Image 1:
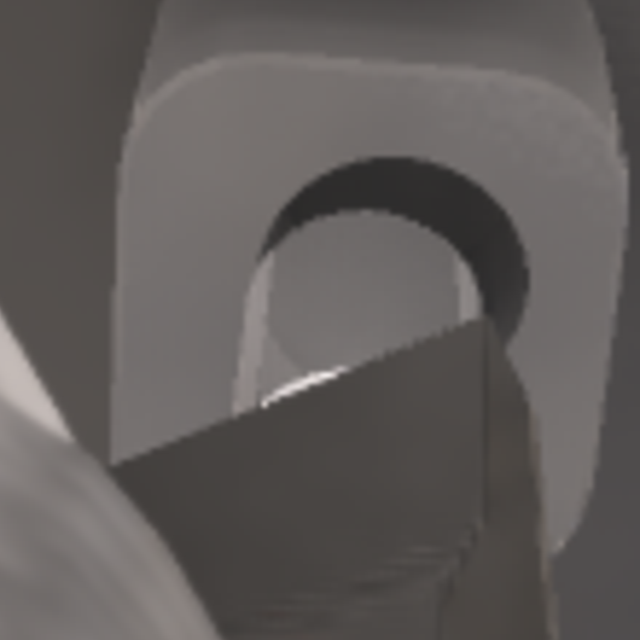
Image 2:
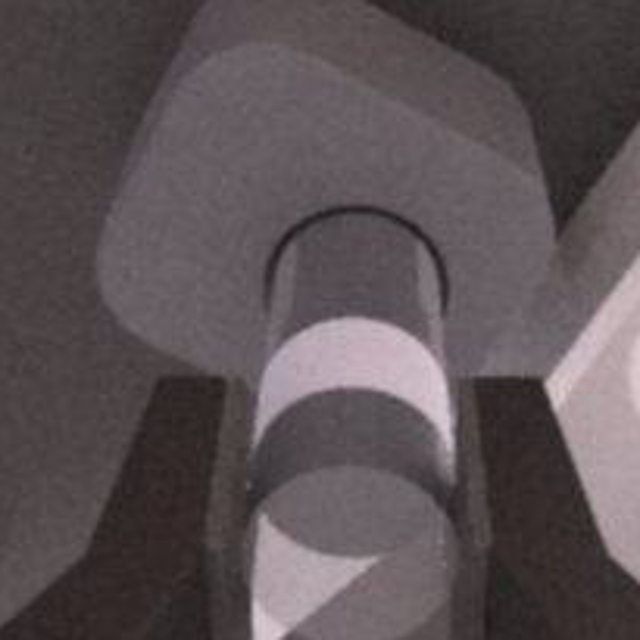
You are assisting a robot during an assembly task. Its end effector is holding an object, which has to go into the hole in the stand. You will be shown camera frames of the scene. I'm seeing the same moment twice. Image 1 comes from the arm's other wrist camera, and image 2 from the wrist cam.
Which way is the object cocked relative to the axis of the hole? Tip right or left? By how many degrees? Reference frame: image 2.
Right, 0.3°
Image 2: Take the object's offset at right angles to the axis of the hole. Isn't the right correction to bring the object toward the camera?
No
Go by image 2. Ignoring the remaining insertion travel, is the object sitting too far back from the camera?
No.
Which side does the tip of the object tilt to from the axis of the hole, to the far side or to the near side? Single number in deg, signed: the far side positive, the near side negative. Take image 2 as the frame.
0.1
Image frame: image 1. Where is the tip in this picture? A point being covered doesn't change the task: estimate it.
[364, 311]
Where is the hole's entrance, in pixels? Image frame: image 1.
[393, 282]
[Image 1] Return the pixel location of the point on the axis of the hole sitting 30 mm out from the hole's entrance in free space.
[389, 521]
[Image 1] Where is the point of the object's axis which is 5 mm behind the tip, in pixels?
[362, 347]
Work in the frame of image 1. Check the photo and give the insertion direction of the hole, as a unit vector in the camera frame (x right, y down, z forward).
[0.00, -0.47, 0.88]
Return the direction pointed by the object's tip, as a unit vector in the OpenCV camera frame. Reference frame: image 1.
[0.00, -0.47, 0.88]
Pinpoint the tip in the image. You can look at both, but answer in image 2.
[356, 285]
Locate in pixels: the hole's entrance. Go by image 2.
[355, 291]
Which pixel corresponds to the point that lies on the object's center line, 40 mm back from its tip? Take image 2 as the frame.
[350, 523]
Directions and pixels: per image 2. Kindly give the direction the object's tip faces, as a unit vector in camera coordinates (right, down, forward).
[0.00, -0.46, 0.89]
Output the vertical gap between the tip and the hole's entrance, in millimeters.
3 mm
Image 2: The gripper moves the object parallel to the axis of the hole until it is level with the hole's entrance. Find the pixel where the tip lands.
[356, 272]
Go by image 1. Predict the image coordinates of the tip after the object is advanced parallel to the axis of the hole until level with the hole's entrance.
[364, 292]
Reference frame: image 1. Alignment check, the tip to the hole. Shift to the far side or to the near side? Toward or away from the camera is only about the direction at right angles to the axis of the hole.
Near side
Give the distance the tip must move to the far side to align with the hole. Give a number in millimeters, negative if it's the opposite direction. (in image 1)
-1
